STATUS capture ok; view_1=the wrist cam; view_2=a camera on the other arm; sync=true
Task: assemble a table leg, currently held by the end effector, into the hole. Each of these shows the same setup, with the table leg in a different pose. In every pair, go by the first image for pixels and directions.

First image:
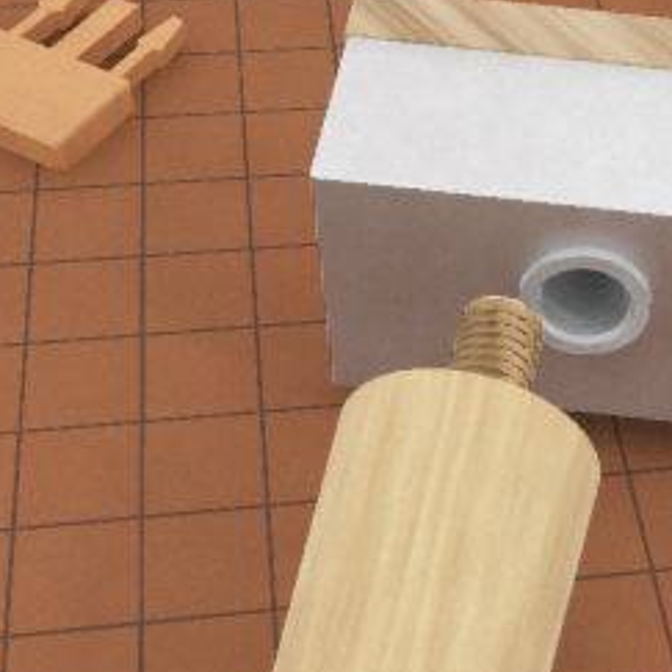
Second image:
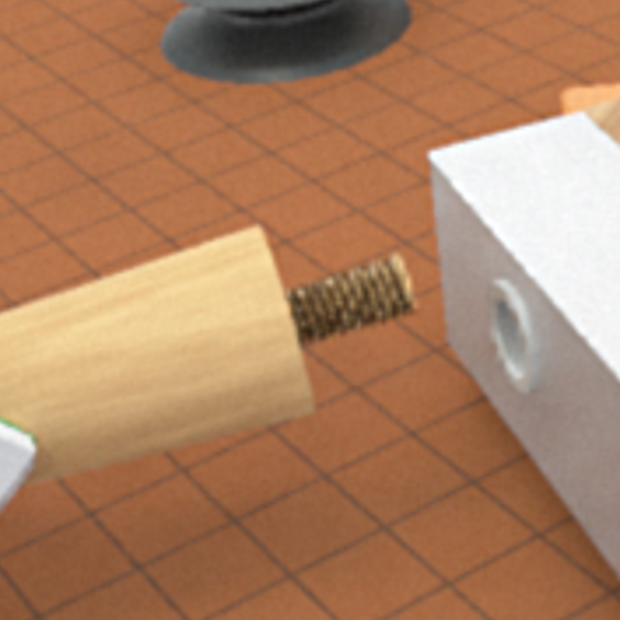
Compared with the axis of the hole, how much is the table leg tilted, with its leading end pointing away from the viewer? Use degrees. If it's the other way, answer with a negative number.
-5

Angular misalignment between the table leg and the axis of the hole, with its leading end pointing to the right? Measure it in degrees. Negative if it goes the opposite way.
5

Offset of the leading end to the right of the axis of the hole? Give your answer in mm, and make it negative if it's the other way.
-9.4

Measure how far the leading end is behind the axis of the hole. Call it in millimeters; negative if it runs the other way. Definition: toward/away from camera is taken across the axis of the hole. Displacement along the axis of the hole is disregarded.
-7.7
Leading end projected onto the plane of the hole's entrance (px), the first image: (513, 251)

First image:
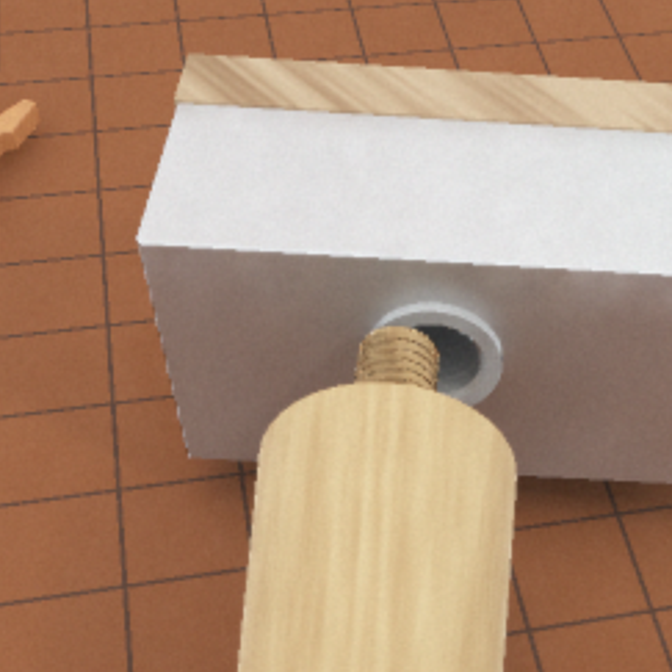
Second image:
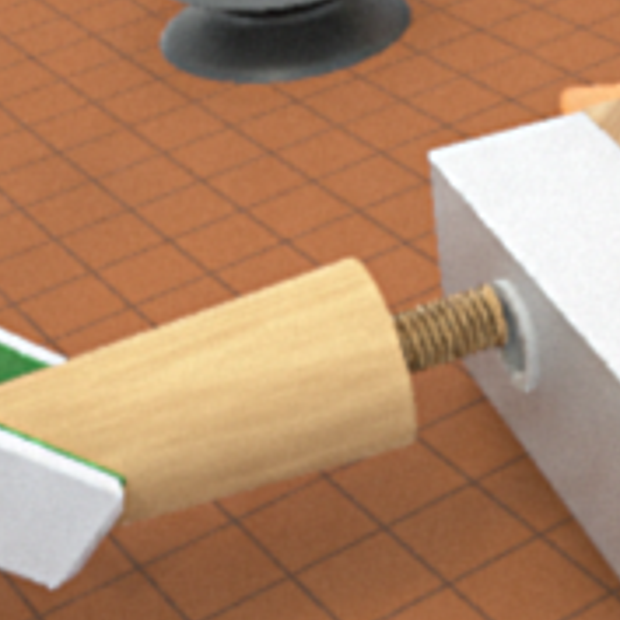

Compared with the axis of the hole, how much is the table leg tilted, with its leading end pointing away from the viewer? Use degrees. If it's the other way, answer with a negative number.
-2

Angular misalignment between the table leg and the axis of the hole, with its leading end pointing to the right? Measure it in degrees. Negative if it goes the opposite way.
-1

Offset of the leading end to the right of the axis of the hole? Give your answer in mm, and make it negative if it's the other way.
-4.4

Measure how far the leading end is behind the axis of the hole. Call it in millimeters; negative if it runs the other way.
-1.3
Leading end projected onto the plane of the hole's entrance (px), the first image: (399, 352)

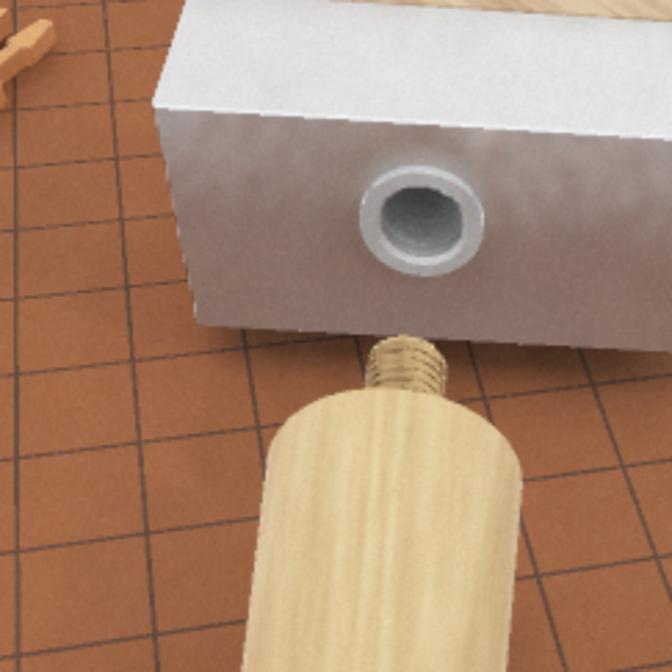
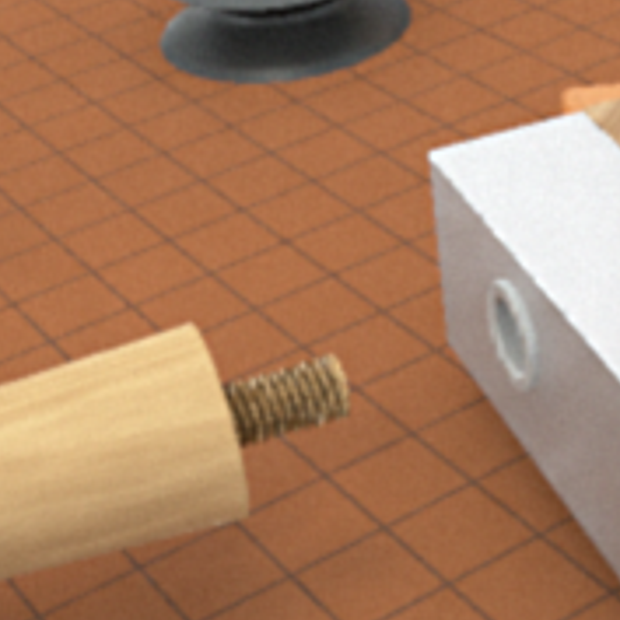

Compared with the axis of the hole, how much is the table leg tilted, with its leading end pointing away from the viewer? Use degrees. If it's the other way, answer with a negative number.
0

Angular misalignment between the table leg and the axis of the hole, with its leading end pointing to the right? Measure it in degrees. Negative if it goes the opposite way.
0

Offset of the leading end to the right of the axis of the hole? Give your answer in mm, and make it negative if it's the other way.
0.0

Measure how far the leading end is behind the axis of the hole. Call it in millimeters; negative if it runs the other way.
0.0
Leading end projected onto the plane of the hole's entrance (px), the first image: (421, 226)

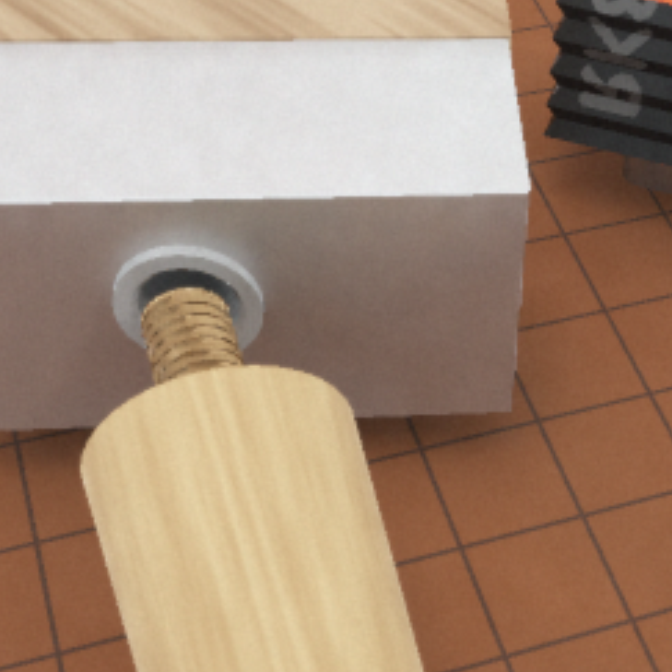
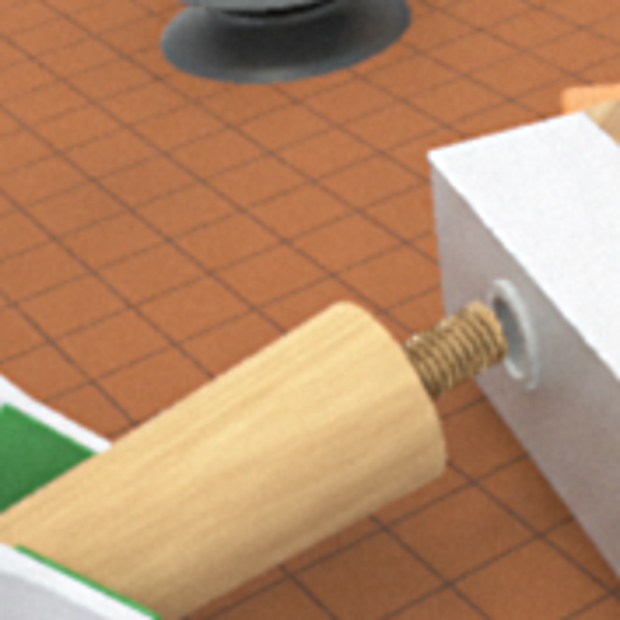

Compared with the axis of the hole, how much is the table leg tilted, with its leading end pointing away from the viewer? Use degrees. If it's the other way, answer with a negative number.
-4

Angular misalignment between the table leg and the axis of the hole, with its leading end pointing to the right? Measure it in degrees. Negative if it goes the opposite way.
-15

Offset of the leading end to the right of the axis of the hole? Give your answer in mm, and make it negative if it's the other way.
-0.5

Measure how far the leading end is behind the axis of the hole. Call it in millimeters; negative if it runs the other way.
-2.0
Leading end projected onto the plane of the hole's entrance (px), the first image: (185, 297)
